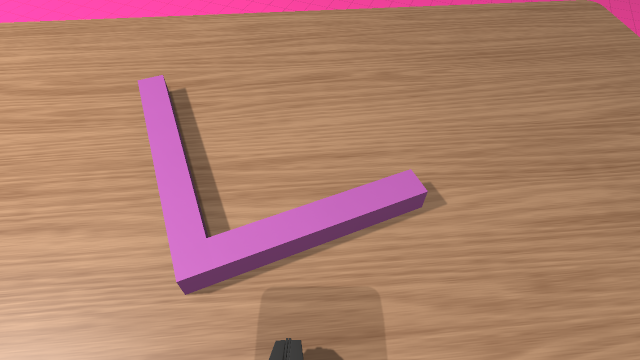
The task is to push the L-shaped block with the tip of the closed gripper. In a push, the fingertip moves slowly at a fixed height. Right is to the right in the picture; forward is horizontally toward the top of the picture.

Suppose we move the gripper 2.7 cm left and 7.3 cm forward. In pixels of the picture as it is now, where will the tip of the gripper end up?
[242, 196]

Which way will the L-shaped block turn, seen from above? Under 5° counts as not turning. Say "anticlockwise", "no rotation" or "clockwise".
no rotation
